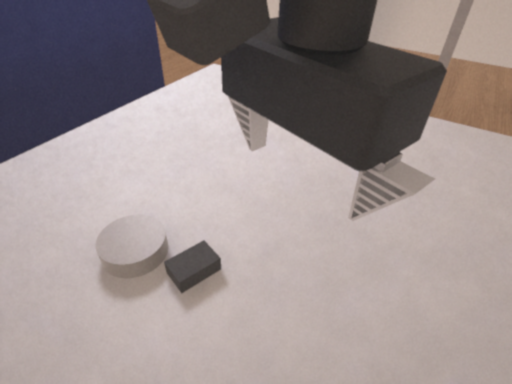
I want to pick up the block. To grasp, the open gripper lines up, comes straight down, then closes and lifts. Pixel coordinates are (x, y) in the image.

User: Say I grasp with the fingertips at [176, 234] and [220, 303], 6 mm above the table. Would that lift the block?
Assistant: Yes
